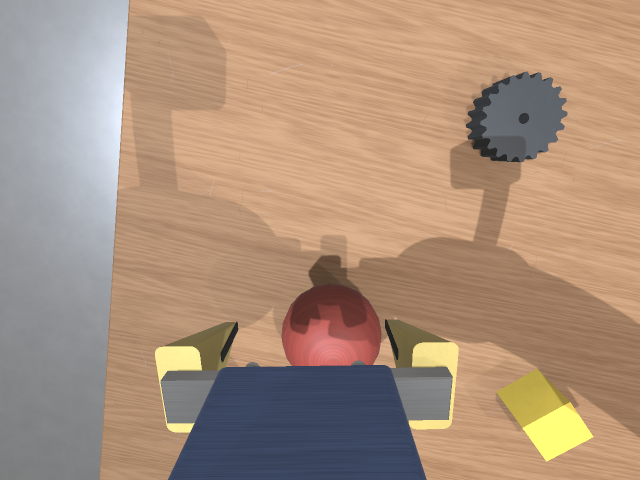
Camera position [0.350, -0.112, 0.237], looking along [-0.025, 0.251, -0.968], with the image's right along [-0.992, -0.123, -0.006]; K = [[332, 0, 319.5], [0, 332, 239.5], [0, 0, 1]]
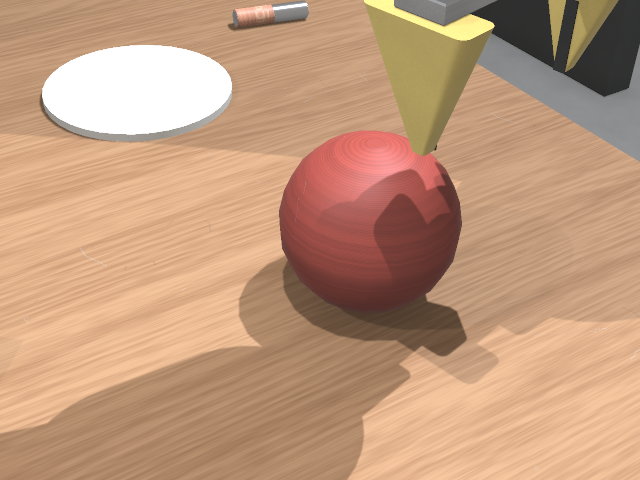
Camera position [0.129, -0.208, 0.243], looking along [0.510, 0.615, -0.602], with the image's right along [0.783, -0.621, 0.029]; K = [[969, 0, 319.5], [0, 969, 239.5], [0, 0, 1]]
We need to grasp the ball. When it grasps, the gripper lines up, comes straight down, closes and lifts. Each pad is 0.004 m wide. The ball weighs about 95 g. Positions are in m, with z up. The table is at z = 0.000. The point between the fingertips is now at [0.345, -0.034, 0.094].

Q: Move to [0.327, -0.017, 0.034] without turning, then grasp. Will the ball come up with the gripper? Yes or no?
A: No

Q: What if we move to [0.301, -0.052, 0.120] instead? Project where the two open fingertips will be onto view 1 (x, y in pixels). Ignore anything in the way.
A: [337, 331] and [518, 328]

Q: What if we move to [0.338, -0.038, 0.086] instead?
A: [256, 311] and [397, 308]
